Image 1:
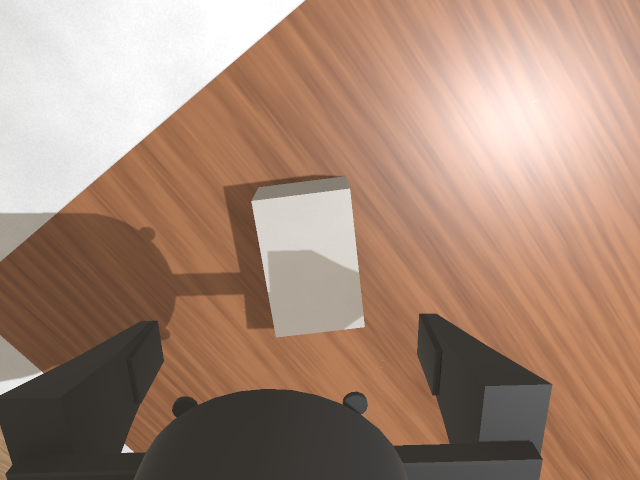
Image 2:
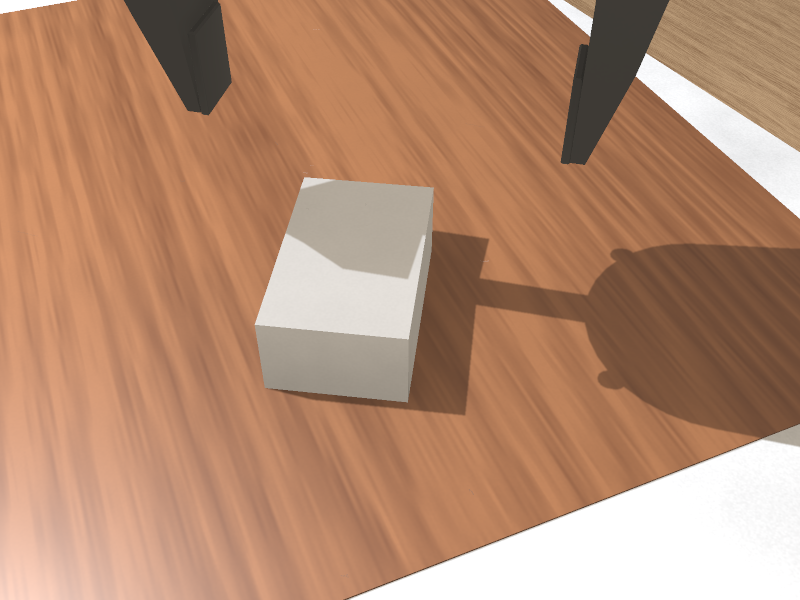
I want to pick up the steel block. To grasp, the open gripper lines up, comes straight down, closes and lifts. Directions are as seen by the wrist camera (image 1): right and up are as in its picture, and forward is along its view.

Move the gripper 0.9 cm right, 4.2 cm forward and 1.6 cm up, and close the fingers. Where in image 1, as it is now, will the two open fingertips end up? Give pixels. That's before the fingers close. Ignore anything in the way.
[216, 280] and [418, 275]

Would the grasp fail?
No

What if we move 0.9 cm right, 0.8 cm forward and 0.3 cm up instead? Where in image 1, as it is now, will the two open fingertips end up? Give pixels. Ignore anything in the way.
[195, 326] and [439, 319]

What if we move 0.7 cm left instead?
[141, 340] and [397, 333]
